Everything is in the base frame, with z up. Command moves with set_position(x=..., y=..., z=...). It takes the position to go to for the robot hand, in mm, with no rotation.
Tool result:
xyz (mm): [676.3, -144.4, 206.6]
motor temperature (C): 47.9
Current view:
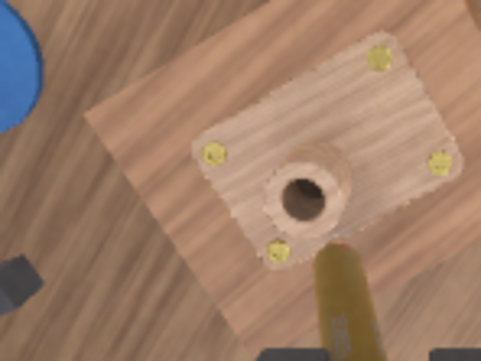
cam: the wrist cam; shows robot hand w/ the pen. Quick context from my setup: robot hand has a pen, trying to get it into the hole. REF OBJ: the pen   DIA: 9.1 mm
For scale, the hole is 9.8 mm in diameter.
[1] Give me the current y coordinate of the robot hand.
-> -144.4 mm
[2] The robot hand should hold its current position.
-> set_position(x=676.3, y=-144.4, z=206.6)
